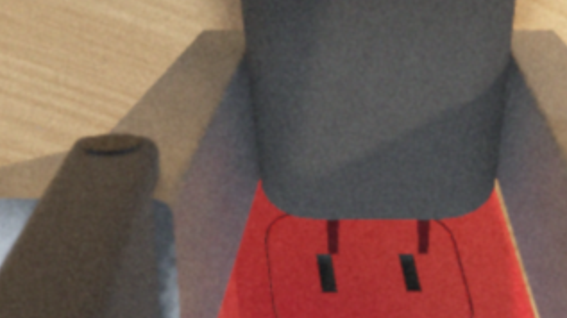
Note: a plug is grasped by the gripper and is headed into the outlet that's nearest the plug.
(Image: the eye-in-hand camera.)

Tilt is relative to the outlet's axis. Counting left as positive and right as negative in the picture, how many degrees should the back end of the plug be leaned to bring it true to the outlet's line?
-10°
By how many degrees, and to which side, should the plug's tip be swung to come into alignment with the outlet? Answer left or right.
10 degrees, left
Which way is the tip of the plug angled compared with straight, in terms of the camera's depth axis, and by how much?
Away from the camera, 5°
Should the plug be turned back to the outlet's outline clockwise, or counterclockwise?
counterclockwise
